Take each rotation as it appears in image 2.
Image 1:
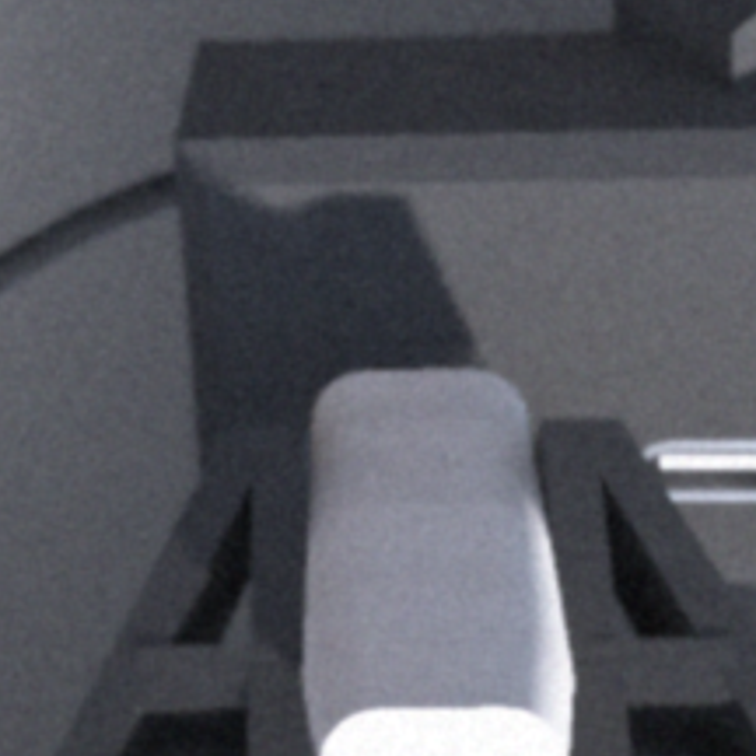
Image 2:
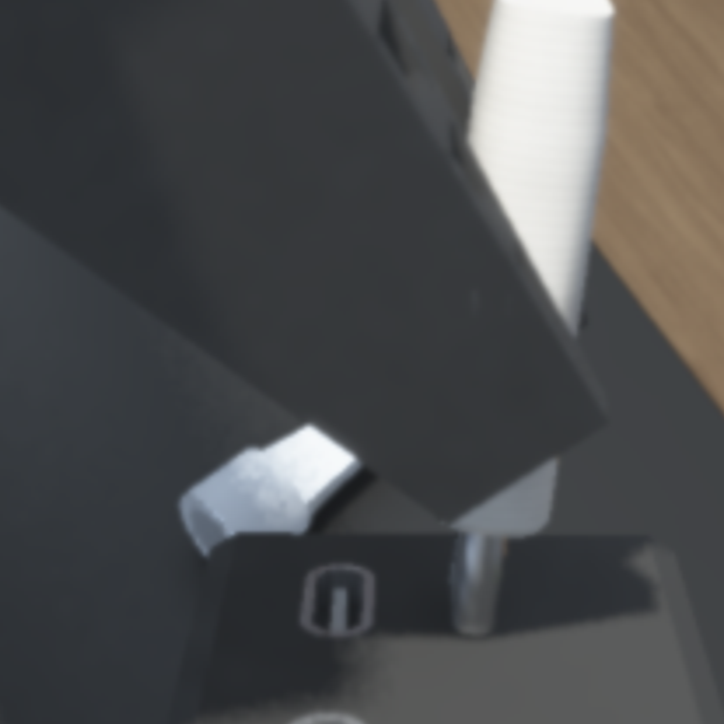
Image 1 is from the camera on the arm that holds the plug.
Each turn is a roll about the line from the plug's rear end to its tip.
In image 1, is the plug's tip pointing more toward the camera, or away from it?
away
